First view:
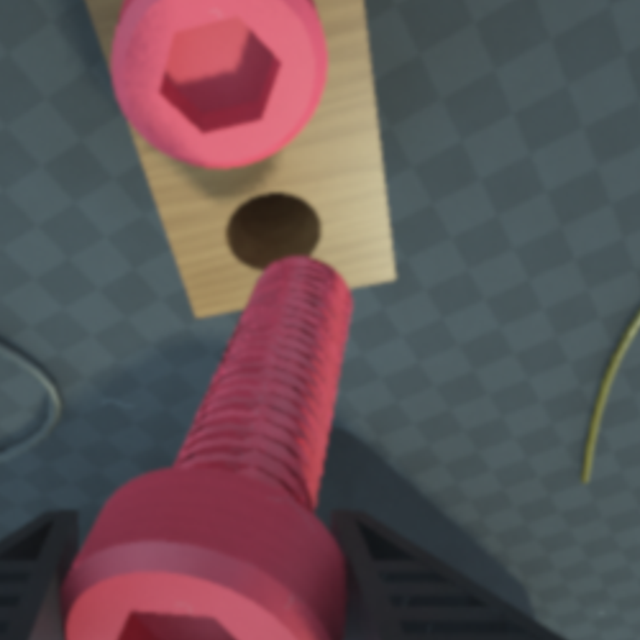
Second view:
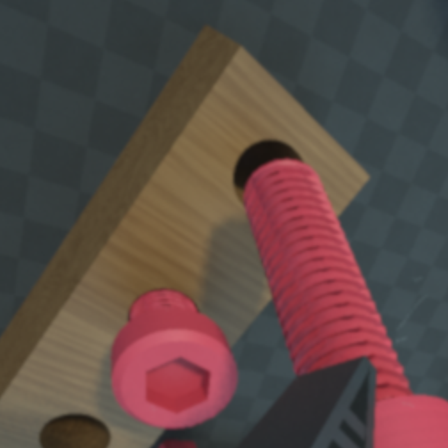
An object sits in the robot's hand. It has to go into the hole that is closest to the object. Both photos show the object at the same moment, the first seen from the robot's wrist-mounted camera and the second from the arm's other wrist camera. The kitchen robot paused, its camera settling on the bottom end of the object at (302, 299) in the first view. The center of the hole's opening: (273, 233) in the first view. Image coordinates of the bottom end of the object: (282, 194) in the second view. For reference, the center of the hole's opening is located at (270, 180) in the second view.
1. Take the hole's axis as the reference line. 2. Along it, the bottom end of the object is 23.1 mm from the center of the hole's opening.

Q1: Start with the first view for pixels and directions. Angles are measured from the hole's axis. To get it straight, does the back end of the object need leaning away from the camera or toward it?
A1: Away from the camera
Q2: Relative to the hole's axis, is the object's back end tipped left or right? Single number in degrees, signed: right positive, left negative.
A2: -12
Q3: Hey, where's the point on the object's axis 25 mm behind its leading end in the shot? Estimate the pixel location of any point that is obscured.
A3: (281, 366)
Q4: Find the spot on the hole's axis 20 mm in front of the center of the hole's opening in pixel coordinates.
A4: (280, 290)
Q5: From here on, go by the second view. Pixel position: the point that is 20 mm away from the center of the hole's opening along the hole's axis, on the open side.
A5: (289, 204)
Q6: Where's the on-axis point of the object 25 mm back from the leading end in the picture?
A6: (309, 266)
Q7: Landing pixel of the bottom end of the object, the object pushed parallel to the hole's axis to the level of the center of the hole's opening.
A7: (261, 167)
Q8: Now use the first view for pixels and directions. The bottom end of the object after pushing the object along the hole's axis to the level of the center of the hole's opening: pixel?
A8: (292, 232)
